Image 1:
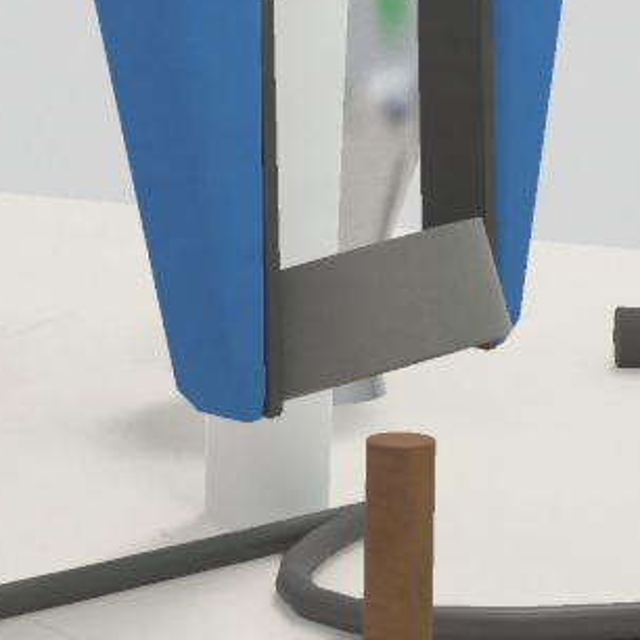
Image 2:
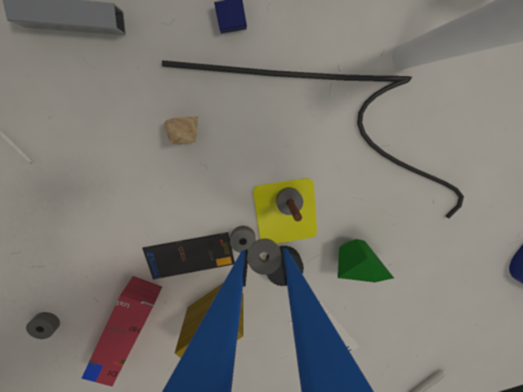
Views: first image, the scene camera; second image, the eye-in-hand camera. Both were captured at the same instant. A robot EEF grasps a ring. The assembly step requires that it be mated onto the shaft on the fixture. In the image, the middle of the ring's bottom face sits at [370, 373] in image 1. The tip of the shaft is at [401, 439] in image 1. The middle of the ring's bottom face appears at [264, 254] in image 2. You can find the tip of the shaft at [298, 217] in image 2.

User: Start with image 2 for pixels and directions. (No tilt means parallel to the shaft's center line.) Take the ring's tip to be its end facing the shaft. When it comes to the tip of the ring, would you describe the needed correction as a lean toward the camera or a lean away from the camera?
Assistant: Toward

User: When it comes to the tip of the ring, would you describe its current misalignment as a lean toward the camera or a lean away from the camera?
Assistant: Away

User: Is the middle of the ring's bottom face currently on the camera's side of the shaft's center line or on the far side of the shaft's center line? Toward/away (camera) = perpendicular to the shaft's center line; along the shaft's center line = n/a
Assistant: Far side

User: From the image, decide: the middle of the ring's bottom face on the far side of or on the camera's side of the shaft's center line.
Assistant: Far side

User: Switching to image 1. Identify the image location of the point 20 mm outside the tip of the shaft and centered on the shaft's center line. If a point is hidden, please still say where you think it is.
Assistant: [405, 220]

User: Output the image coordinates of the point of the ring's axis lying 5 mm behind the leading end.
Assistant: [353, 310]

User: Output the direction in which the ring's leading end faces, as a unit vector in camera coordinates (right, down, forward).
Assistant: [0.27, 0.95, -0.16]

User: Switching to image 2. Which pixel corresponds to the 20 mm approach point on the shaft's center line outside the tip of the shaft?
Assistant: [304, 229]

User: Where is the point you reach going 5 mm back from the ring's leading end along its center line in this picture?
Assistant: [264, 256]

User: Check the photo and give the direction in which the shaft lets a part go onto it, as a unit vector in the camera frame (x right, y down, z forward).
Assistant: [-0.09, -0.30, 0.95]

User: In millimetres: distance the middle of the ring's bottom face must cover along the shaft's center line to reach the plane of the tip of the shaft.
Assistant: 12.5 mm

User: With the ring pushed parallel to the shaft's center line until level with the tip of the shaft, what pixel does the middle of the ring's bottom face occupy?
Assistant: [263, 245]

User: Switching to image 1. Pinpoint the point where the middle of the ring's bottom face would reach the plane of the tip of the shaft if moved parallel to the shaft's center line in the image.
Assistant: [367, 535]
